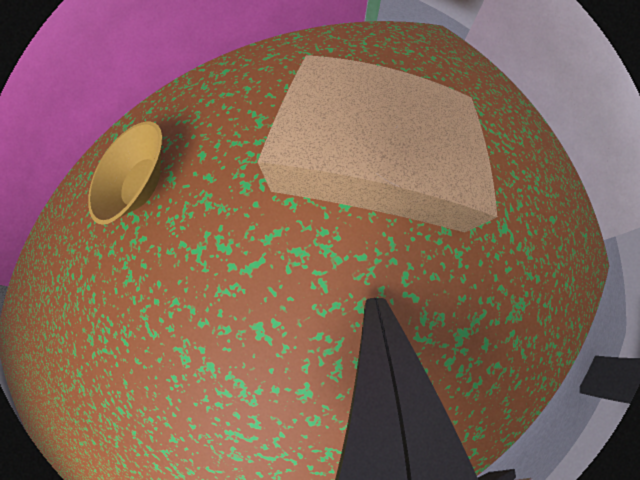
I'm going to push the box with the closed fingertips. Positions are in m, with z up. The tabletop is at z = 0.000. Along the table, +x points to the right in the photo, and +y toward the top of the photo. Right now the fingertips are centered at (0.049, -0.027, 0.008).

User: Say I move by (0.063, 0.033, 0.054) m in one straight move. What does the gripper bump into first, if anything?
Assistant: Nothing

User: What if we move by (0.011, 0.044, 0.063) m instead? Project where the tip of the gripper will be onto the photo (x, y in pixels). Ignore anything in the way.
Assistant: (436, 182)

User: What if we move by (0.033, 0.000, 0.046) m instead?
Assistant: (468, 297)
